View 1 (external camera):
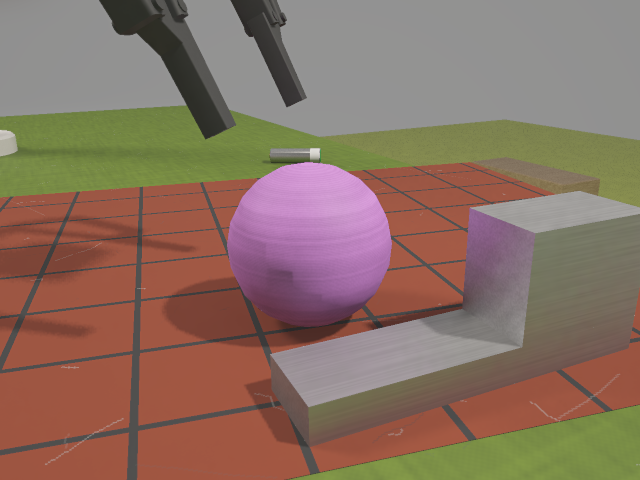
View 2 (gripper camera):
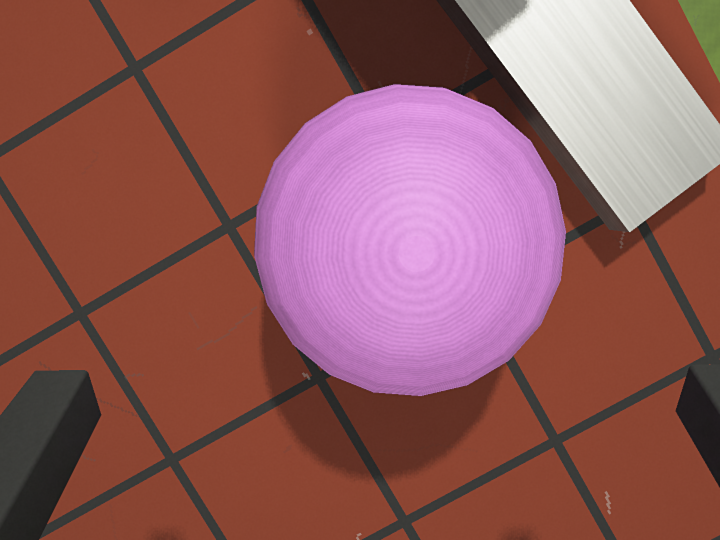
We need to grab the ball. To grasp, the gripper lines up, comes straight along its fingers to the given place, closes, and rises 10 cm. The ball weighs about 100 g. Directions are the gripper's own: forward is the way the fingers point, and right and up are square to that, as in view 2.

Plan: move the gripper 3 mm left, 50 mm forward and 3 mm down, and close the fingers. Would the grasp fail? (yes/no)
no

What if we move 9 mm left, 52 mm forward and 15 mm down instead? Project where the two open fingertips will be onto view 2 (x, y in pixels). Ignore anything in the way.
(151, 288) and (532, 283)

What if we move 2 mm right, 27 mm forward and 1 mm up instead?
(160, 290) and (635, 285)

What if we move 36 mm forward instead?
(160, 271) and (606, 266)
